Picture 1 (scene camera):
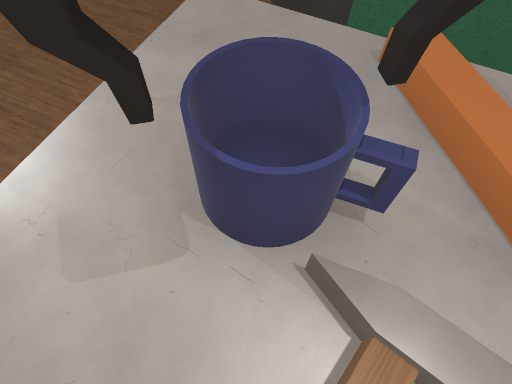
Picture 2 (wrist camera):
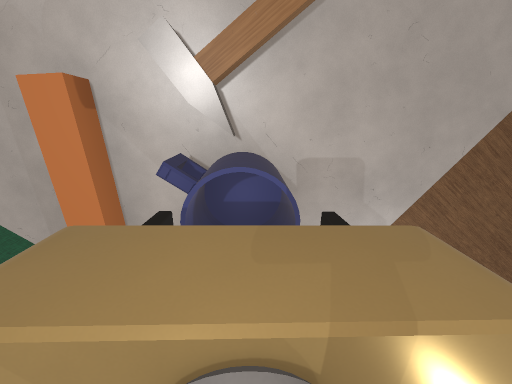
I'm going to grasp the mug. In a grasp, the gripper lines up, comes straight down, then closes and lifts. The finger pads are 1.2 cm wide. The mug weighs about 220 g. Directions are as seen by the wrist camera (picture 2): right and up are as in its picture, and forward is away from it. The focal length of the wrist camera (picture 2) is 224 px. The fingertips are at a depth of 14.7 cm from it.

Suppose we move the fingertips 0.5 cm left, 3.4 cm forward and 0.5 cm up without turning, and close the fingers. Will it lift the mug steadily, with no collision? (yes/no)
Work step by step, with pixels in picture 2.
Open fingertips: (182, 208) and (302, 208)
Their height above the table: 5.6 cm
Way in: clear.
The fingers overlap it by 2.1 cm from their tips.
Width at the pads: 8.5 cm
Once gripped, the pads press on it head-on.
Weight: about 220 g
Center of mass: (237, 200), 0.9 cm horizontally from the middle of where it's gripped
The pads can hold that.
Answer: yes
